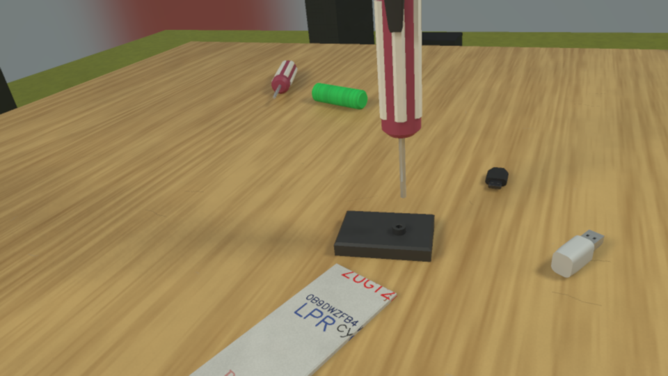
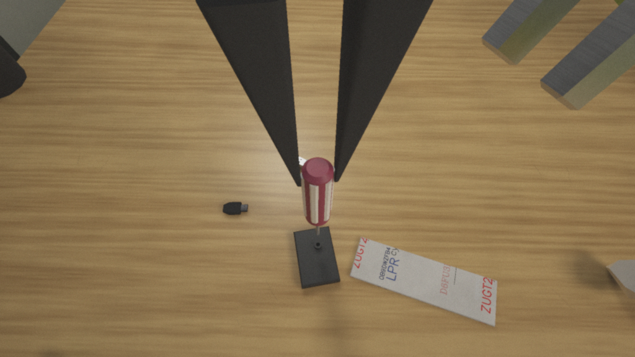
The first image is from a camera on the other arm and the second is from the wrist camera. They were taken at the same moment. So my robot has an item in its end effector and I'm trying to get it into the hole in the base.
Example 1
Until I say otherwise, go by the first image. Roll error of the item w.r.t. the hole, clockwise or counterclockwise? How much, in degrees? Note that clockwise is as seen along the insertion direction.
Unclear from this view: somewhere between 49° clockwise and 19° counterclockwise. I'd look again from closer, or from another side.
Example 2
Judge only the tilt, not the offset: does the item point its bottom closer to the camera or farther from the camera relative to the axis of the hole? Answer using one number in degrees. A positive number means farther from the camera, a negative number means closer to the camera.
0
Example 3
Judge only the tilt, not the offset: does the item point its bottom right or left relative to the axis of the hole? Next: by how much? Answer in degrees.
0°
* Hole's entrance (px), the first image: [398, 226]
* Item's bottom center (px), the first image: [403, 196]
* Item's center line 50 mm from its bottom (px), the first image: [400, 107]
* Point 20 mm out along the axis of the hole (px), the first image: [397, 194]
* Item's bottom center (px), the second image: [317, 233]
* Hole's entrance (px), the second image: [317, 244]
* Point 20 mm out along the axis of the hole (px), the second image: [317, 236]
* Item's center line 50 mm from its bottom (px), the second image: [317, 208]
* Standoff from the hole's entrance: 19 mm
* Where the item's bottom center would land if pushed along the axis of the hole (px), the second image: [317, 241]
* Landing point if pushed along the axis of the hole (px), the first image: [404, 226]
